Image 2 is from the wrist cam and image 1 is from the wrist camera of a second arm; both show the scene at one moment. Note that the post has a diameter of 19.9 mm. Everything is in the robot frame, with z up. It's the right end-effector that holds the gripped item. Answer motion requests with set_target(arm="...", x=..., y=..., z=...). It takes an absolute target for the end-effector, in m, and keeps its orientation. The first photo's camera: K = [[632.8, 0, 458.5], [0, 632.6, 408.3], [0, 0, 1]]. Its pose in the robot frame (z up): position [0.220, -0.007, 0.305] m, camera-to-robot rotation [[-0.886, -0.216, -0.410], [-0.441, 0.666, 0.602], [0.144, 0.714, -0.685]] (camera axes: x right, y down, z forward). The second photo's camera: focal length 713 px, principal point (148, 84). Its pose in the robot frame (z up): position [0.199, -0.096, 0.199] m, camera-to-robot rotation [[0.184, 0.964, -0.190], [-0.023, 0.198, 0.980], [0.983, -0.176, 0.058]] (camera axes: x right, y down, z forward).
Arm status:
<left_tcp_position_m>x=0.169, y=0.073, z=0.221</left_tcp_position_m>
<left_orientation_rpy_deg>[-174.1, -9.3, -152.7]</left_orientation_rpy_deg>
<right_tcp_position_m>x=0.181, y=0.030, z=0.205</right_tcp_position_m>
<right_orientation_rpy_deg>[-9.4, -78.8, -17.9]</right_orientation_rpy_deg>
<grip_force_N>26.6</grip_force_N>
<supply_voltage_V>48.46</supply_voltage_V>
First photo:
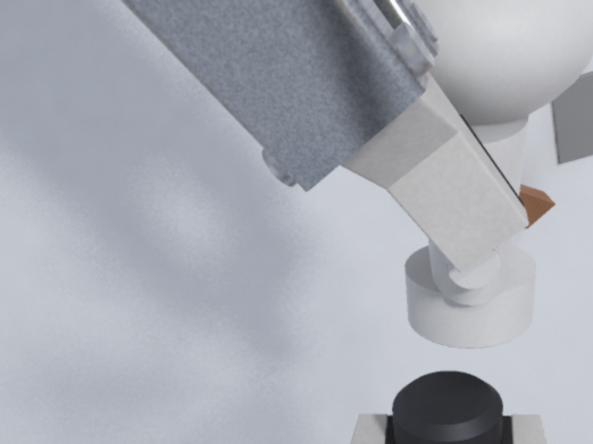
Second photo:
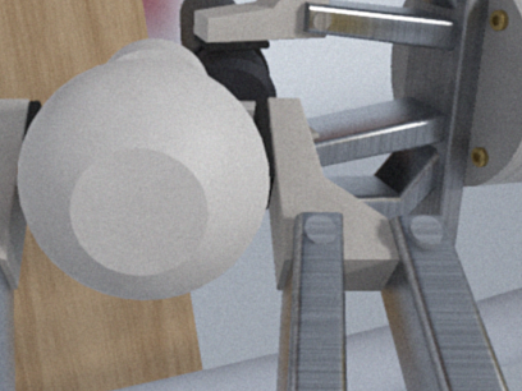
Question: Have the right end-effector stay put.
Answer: set_target(arm="right", x=0.181, y=0.030, z=0.205)
